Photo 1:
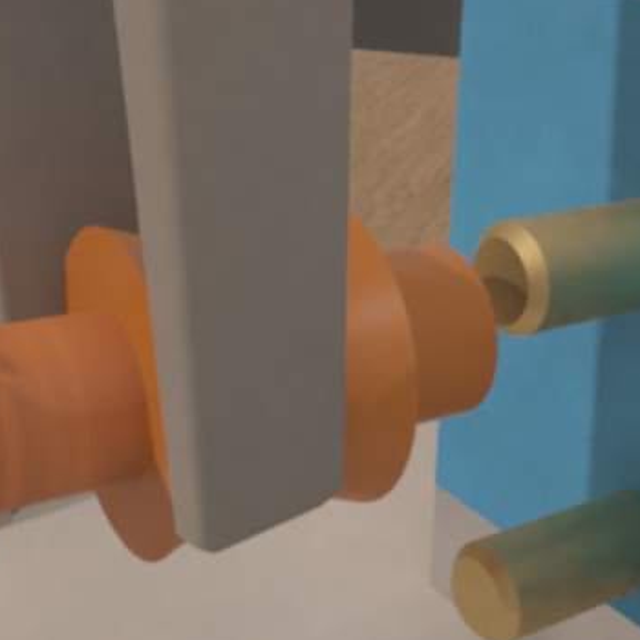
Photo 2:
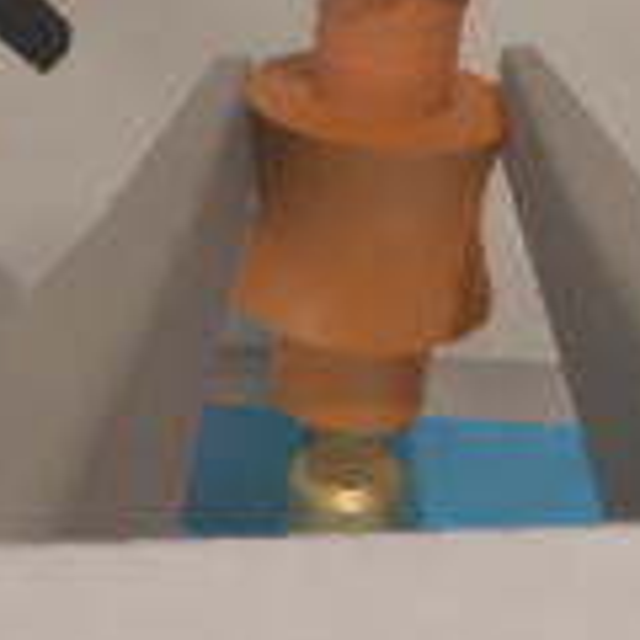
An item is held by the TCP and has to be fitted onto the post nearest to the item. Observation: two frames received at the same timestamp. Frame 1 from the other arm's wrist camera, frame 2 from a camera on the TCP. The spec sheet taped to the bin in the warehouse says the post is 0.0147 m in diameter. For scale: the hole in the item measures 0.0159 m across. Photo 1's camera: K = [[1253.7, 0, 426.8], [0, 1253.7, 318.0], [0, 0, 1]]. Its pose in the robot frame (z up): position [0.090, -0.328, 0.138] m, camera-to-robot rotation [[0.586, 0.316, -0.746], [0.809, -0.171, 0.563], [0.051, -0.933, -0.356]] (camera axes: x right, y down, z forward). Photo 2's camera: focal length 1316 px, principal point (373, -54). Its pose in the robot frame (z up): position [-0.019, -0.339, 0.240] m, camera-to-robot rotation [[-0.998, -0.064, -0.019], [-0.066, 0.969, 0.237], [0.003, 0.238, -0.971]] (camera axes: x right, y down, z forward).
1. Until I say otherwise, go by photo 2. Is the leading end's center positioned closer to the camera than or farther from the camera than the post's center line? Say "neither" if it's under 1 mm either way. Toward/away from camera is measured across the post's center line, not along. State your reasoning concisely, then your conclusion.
Photo 2: leading end at (347, 389), post at (345, 462)
Photo 1: leading end at (448, 328), post at (499, 281)
Let g be the gap along the axis, d the offset away from photo 2's camera, and s the offset to the right in photo 2
s ≈ -0.4 mm
In photo 2 it looks 9.1 mm out along the axis: 0.82 g + 0.58 d = 9.1
In photo 1 it looks 4.5 mm across the axis (down is positive): 0.9 d - 0.43 s = 4.5
Solving: g = 7.7 mm, d = 4.8 mm
Answer: Farther

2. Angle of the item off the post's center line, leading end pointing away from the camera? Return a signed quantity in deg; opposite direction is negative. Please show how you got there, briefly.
If it were straight, the item would be seen about 58° from end-on
It's seen about 58° from end-on
Its tail end leans 58 - 58 = 0°
Answer: 0

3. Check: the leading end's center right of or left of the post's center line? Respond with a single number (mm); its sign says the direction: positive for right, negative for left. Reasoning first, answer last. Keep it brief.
Leading end at (347, 389), post at (345, 462)
Gap along the axis ≈ 7.8 mm
Pushed straight on, it lands at (344, 440)
Its miss has a component of 3.0 px left
Scale that way ≈ 7.47 px/mm
Offset = 3.0 / 7.47 = 0.4 mm
Answer: -0.4

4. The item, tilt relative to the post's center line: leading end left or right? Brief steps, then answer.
Leading end at (347, 389)
50 mm back along its center line: (387, 36)
If it were straight, that would be at (372, 35)
The difference has a component of 15.0 px right
At about 7.98 px/mm, that's 15.0 / 7.98 = 1.9 mm
Its tail end leans asin(1.9 / 50) = 2° that way, so its leading end points left
Answer: Left
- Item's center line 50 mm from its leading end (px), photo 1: (41, 410)
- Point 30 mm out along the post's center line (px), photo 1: (289, 323)
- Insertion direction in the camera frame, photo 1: [0.81, -0.17, 0.56]
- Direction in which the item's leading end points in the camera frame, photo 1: [0.83, -0.16, 0.53]
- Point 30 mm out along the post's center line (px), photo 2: (360, 255)
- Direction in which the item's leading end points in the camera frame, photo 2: [-0.10, 0.97, 0.24]
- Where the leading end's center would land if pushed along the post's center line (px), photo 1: (498, 318)

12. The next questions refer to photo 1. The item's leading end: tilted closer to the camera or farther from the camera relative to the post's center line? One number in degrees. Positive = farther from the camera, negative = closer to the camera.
-2

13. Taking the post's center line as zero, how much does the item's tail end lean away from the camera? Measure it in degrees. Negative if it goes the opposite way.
2
